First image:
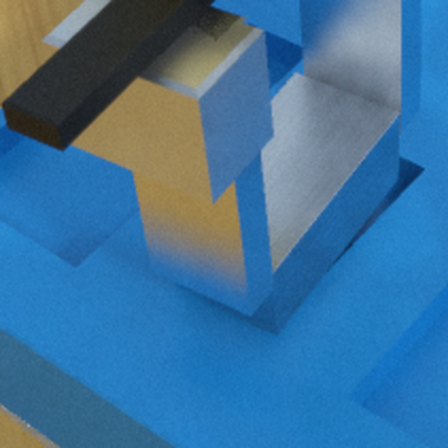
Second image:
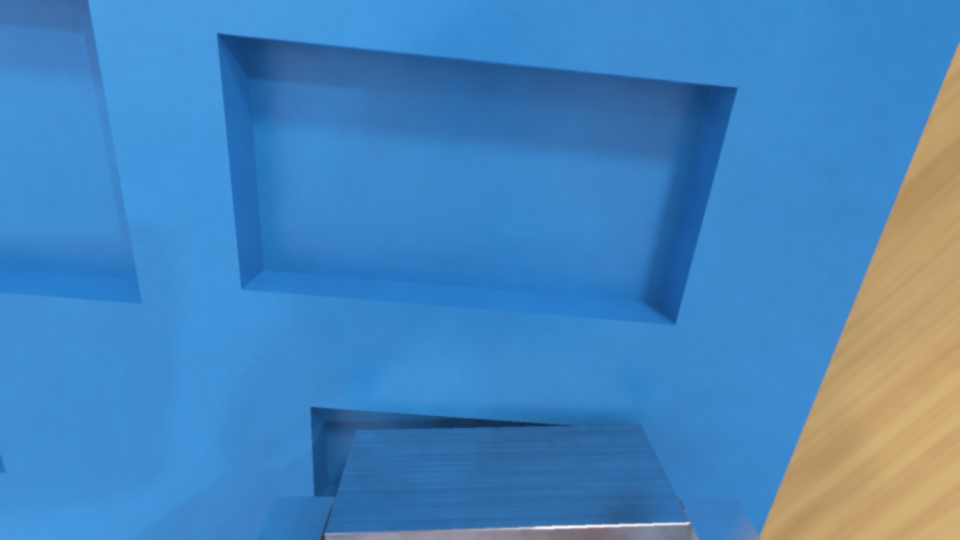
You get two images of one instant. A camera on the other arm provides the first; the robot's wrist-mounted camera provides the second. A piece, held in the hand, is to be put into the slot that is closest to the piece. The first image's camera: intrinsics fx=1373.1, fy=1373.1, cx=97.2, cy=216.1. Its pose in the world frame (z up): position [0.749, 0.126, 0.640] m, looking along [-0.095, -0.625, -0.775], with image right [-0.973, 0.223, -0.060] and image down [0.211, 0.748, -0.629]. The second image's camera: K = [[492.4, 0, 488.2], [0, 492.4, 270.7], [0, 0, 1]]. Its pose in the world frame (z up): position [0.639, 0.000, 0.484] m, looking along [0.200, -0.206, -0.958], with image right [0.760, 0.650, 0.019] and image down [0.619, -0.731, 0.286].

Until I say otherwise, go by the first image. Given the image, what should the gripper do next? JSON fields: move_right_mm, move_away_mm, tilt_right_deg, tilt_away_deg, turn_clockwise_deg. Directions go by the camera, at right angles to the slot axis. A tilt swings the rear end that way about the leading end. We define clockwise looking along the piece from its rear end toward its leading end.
{"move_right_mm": 4.5, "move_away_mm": 8.2, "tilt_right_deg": 1, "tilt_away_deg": 1, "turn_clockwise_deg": 5}
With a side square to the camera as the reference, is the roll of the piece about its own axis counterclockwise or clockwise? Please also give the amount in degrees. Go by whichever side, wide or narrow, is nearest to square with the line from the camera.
clockwise, 34.6 degrees
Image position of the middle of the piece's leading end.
(288, 231)
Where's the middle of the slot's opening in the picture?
(309, 211)
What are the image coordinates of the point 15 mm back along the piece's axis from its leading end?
(285, 184)
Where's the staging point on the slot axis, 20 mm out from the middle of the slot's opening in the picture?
(308, 146)
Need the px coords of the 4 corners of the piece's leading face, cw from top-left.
(298, 138), (398, 178), (277, 336), (174, 286)
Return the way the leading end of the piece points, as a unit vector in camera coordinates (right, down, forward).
[0.14, 0.65, 0.75]
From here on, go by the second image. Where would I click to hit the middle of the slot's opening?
(448, 474)
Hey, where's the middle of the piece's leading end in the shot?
(499, 483)
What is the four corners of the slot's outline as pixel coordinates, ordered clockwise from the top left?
(310, 406), (592, 427), (570, 534), (315, 518)
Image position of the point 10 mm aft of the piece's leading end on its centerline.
(502, 530)
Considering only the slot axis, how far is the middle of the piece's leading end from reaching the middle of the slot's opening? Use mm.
3 mm
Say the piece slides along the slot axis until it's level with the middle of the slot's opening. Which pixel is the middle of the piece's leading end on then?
(498, 472)
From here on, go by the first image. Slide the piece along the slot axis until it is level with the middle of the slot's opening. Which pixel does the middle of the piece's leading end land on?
(288, 239)
